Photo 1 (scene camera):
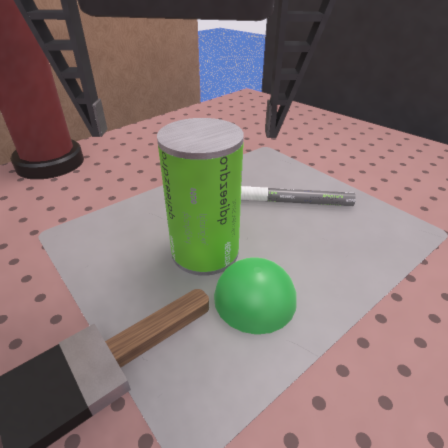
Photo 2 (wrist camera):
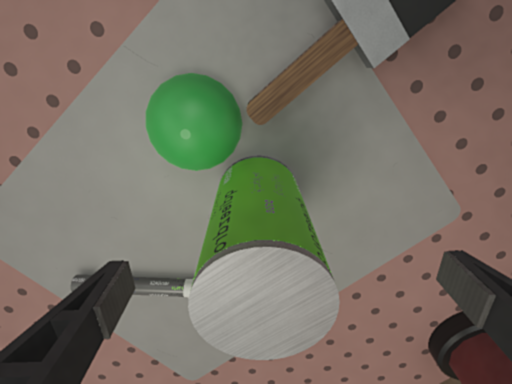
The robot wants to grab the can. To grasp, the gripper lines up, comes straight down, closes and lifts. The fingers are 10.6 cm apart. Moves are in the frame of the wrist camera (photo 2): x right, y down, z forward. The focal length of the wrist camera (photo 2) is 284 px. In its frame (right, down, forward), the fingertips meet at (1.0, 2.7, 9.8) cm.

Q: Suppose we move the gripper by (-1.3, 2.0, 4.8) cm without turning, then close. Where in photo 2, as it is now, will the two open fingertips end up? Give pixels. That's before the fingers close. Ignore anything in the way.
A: (147, 286) and (353, 279)

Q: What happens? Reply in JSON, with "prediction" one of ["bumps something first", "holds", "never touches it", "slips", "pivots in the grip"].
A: {"prediction": "holds"}

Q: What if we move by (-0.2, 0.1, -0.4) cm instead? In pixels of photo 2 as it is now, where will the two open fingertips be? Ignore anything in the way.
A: (120, 280) and (438, 270)

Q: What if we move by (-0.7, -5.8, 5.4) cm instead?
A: (163, 137) and (361, 131)
